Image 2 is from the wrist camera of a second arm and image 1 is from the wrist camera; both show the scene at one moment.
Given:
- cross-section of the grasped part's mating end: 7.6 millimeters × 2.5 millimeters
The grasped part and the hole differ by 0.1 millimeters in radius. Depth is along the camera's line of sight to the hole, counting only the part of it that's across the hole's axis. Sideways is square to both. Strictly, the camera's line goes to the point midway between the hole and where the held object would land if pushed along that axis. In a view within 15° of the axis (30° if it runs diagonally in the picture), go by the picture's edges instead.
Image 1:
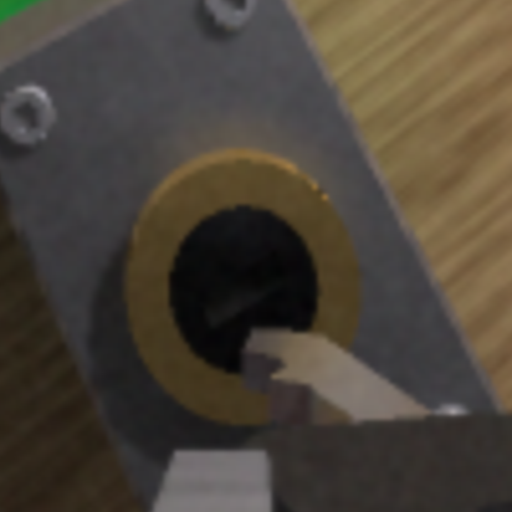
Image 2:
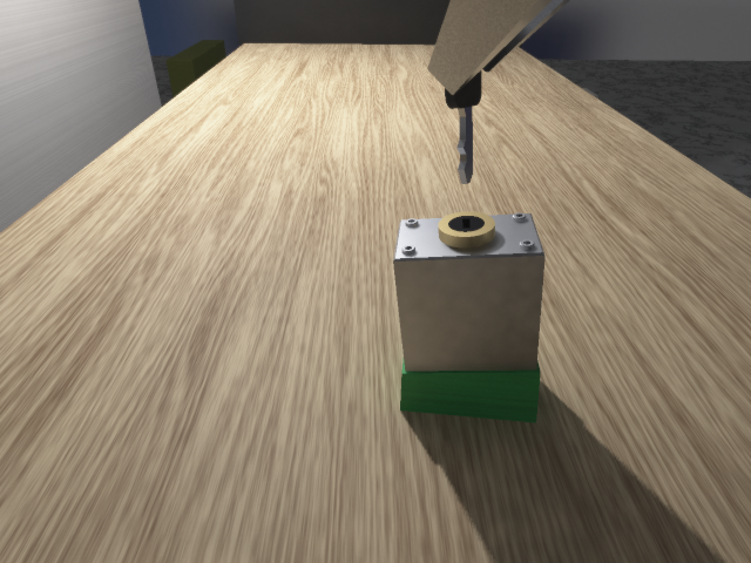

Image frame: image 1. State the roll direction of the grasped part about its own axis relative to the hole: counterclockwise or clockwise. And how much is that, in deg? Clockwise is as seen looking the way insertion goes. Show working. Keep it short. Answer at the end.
Across its tip, its midline runs from (265, 330) to (266, 367)
Matched to the hole, that would run from (258, 333) to (273, 364)
So it's rolled about 28° clockwise
Answer: 28° clockwise
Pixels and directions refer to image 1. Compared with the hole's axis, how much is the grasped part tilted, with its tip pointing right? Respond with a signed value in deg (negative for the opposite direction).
-11
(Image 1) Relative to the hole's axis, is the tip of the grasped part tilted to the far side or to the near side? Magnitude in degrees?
1° to the far side
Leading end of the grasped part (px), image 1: (265, 348)
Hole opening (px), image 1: (243, 288)
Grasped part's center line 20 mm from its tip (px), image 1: (355, 423)
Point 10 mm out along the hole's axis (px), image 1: (256, 324)
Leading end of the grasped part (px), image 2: (465, 183)
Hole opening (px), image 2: (466, 223)
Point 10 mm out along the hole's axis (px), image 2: (465, 199)
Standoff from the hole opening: 16.2 mm
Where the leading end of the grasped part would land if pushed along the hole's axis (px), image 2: (466, 223)
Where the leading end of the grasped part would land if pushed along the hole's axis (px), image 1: (244, 287)
